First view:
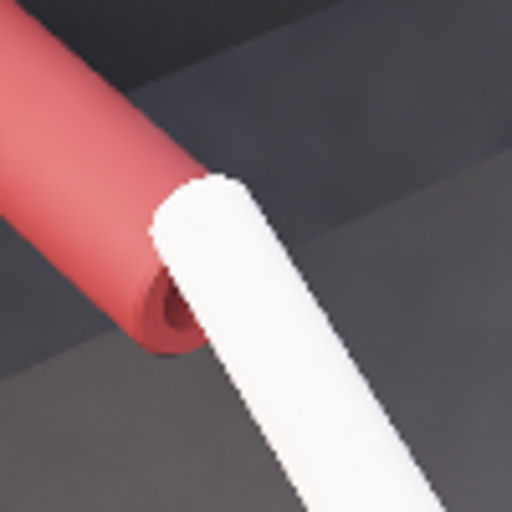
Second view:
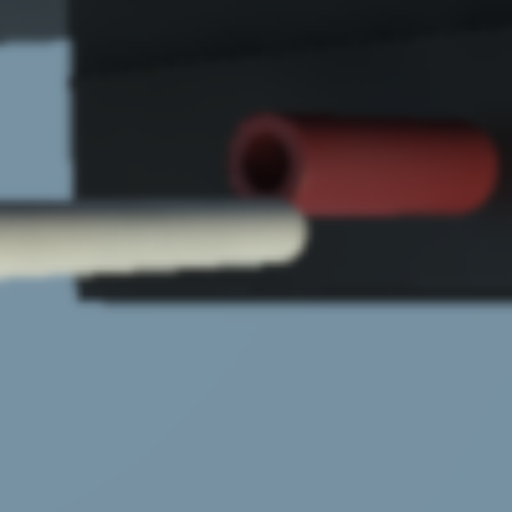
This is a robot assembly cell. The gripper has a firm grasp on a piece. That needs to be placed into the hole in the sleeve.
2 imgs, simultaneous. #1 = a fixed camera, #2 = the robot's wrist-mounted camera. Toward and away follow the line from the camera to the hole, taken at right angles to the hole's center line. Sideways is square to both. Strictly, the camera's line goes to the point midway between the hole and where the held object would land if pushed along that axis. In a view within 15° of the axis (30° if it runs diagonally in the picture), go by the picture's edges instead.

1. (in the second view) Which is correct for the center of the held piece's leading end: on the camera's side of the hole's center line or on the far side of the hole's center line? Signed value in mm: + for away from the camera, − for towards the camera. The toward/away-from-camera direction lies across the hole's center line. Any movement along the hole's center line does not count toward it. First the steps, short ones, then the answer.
The second view: tip at x=275, y=230, hole at x=265, y=163
The first view: tip at x=201, y=219, hole at x=206, y=286
Let g be the gap along the axis, d the offset away from the second view's camera, and s the offset downward in the second view
s ≈ 6.9 mm
In the second view it looks -1.0 mm out along the axis: 0.64 g + 0.77 d - 0.02 s = -1.0
In the first view it looks -2.8 mm across the axis (down is positive): -0.77 d - 0.63 s = -2.8
Solving: g = 1.1 mm, d = -2.0 mm
Answer: -2.0

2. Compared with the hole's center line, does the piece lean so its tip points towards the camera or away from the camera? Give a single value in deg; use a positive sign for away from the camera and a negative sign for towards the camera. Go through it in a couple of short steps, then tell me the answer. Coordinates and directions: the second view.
If it were straight, the piece would be seen about 40° from end-on
It's seen about 24° from end-on
Its tail end leans 40 - 24 = 16° towards the camera, so its tip points away from the camera
Answer: 16

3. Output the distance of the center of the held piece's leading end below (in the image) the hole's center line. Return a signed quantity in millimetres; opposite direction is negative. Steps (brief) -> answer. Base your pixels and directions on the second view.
Tip at x=275, y=230, hole at x=265, y=163
Gap along the axis ≈ 1.0 mm
Pushed straight in, it lands at x=282, y=230
Its miss has a component of 66.6 px down in the image
Scale that way ≈ 9.59 px/mm
Offset = 66.6 / 9.59 = 6.9 mm
Answer: 6.9

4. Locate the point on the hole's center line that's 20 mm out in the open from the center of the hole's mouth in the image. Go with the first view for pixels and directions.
x=411, y=472

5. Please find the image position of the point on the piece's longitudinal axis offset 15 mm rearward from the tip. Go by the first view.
x=296, y=377

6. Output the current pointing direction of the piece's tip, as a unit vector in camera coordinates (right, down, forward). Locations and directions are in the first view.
[-0.33, -0.66, 0.67]

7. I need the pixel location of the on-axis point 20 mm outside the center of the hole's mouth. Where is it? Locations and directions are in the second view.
x=133, y=162

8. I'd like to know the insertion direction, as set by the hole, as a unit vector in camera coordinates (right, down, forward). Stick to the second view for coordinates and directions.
[0.78, 0.03, 0.62]

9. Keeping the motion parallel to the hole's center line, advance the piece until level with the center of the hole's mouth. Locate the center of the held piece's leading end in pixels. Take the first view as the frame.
x=191, y=210

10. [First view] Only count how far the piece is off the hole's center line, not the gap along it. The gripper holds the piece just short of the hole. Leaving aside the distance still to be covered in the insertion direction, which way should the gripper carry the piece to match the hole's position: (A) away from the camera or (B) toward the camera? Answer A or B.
A

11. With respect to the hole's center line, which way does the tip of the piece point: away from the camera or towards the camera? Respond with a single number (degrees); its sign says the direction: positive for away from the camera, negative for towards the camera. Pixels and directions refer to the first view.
10

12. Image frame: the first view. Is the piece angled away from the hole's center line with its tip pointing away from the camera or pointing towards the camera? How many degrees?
10° away
